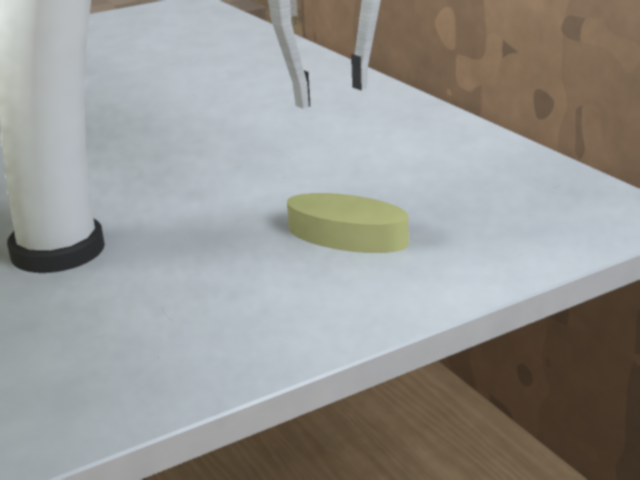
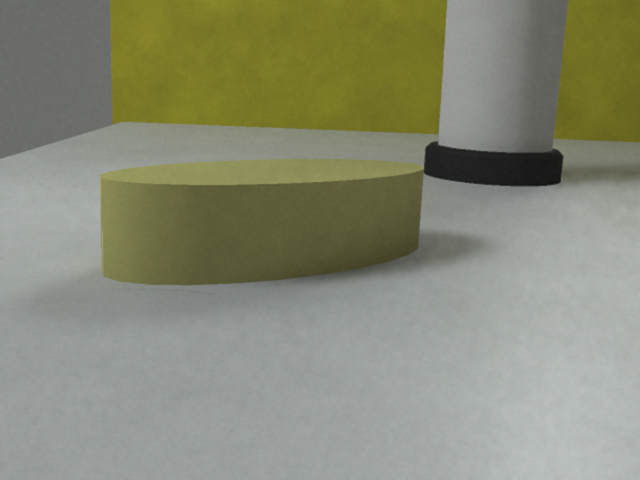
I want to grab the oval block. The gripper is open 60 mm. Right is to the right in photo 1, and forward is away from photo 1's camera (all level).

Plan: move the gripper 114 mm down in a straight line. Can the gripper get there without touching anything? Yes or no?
No
